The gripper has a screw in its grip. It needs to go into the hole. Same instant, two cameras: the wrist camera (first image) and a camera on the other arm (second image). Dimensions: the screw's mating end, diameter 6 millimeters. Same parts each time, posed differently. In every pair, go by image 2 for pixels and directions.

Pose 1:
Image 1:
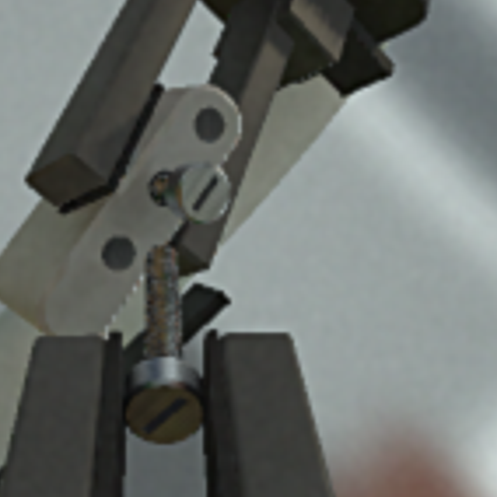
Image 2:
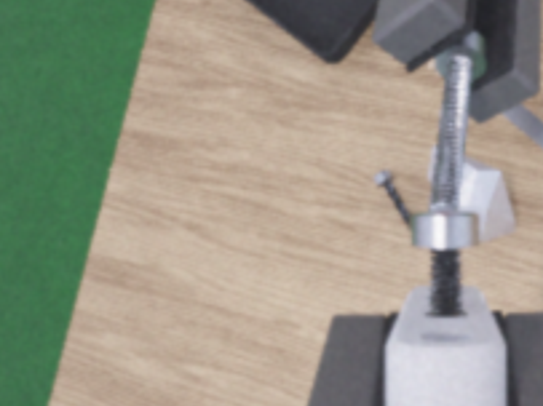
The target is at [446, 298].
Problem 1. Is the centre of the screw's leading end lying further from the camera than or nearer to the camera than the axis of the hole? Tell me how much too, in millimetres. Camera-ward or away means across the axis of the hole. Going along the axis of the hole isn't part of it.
2 mm nearer

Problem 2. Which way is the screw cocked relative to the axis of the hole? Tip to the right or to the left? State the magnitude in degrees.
6 degrees left

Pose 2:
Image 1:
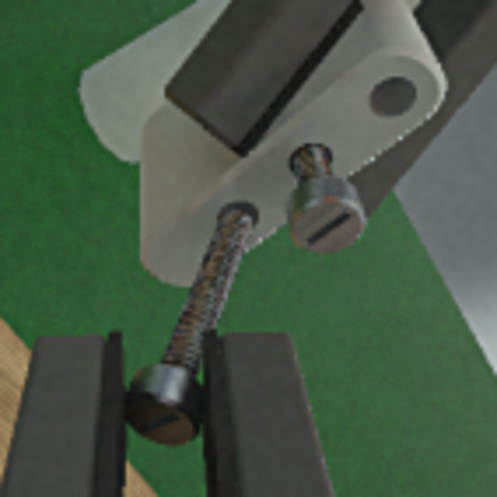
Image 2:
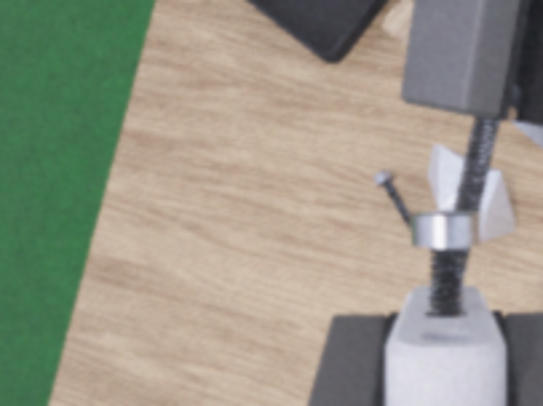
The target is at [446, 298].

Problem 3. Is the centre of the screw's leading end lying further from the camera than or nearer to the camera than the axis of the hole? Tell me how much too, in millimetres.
0 mm

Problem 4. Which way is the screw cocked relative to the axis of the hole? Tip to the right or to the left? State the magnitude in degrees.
13 degrees left

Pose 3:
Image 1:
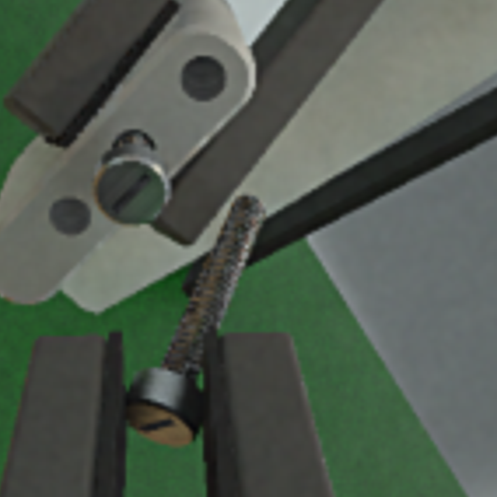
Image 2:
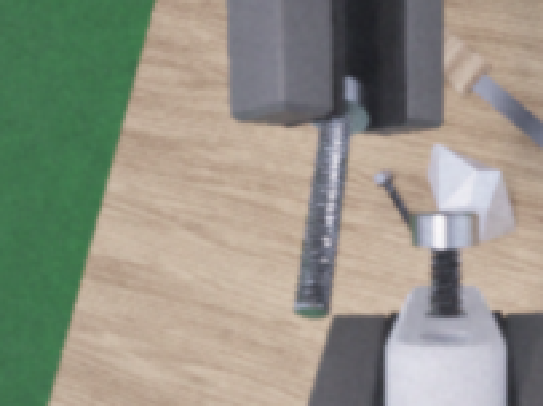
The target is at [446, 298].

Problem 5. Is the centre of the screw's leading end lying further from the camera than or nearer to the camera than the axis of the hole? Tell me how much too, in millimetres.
21 mm nearer

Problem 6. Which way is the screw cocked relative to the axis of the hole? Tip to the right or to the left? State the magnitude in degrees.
5 degrees left

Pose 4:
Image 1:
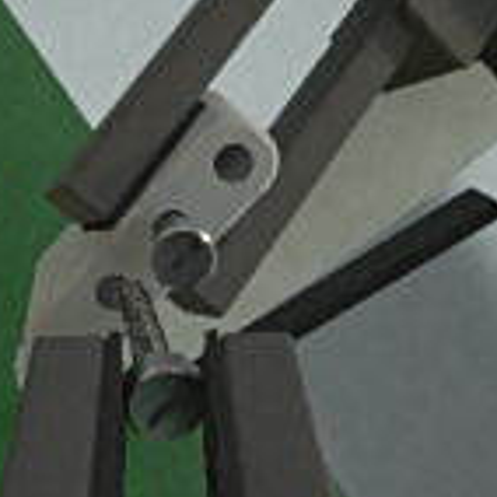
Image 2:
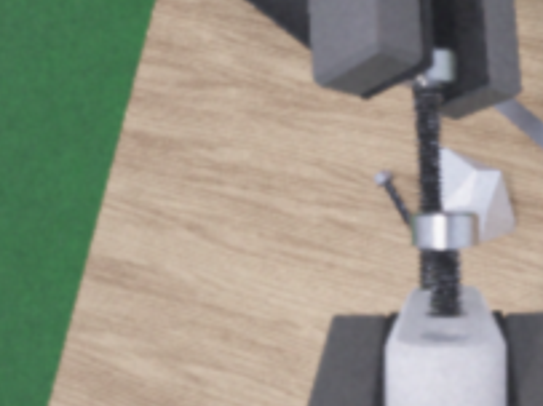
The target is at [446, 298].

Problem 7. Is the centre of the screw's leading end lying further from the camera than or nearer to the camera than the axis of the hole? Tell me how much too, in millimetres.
3 mm nearer

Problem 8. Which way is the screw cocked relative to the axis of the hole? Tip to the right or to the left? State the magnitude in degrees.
1 degree right

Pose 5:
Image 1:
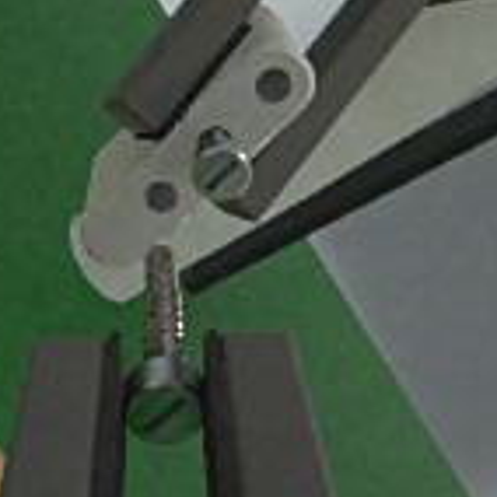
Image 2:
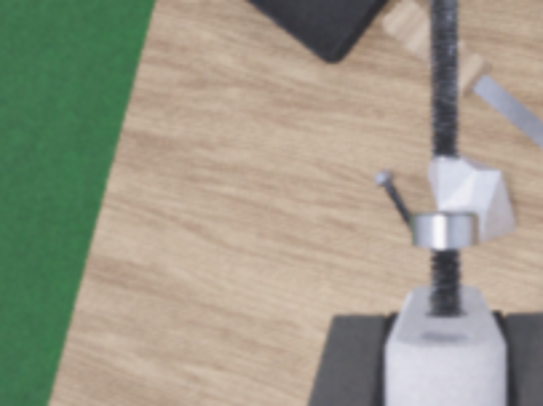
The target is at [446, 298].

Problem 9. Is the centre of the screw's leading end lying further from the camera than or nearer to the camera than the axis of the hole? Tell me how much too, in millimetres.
0 mm

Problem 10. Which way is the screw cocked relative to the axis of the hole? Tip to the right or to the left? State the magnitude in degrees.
0 degrees
